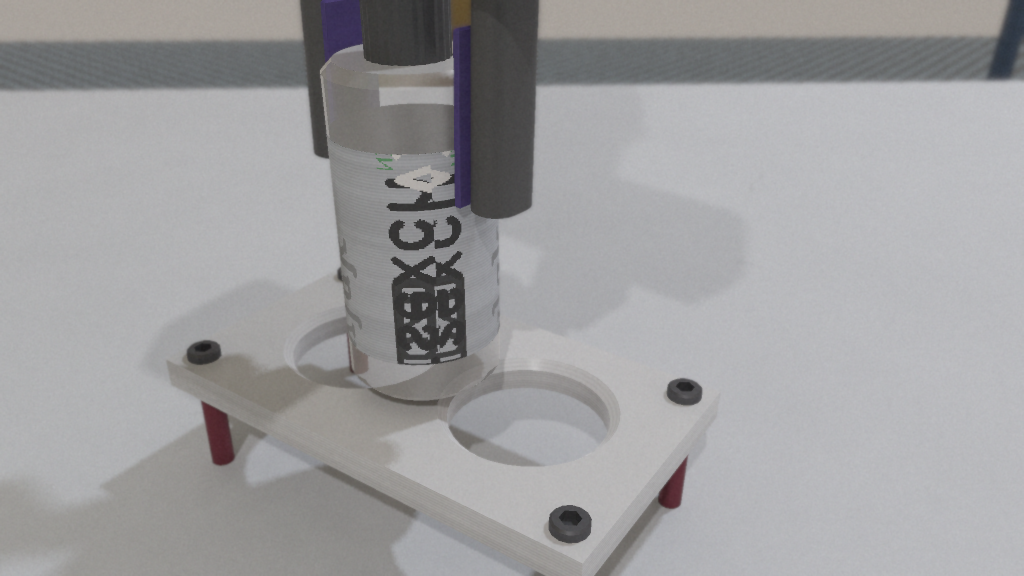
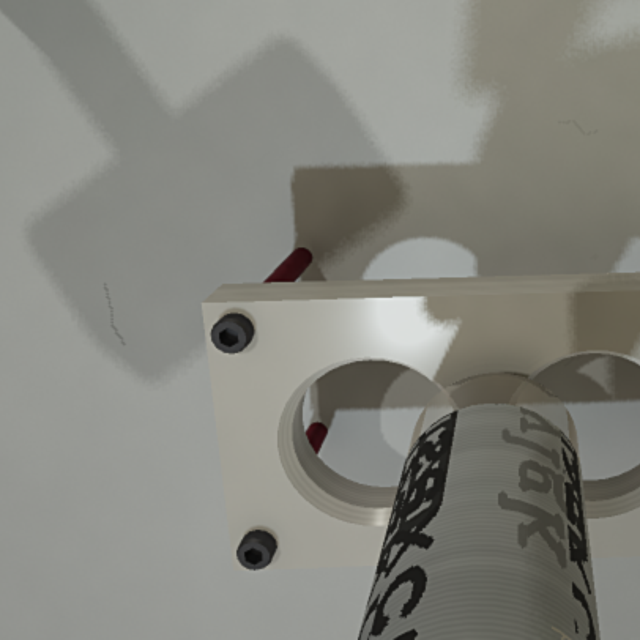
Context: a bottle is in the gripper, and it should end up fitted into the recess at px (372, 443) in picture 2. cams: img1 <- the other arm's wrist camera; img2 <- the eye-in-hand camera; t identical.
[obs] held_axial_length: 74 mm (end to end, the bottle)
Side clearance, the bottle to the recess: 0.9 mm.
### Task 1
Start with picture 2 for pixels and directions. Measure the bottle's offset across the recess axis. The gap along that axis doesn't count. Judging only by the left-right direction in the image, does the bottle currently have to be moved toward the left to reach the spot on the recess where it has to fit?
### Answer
Yes

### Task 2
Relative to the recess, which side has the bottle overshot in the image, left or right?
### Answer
Right

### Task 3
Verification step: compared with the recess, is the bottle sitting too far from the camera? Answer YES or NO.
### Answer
NO
